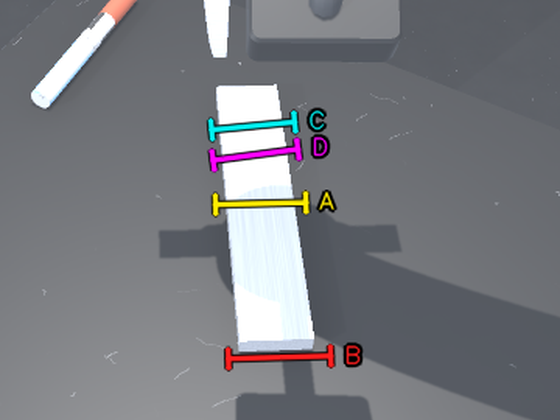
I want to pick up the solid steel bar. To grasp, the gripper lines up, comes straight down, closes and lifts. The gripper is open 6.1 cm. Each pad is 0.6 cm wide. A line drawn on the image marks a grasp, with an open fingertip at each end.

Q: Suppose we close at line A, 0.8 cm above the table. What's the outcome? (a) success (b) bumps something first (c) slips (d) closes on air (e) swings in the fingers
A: a
